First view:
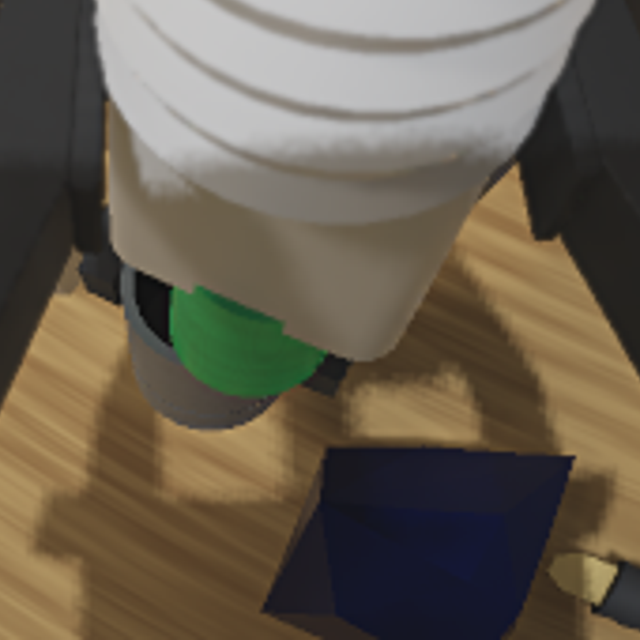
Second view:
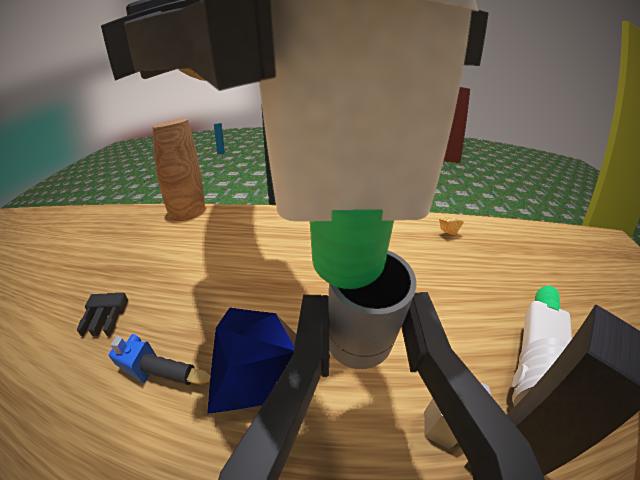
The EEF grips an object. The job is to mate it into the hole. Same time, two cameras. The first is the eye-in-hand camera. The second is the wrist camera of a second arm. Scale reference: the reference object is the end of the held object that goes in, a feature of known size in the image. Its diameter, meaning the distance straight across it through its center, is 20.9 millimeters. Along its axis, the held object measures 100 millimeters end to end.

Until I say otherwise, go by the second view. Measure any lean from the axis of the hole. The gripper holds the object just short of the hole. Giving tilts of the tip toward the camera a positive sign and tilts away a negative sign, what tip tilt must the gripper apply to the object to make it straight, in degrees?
+5°

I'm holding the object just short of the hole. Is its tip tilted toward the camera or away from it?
Away from the camera.

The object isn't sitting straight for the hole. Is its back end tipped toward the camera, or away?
Toward

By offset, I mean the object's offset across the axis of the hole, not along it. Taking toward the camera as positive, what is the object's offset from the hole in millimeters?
-3.0 mm

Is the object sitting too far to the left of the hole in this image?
Yes
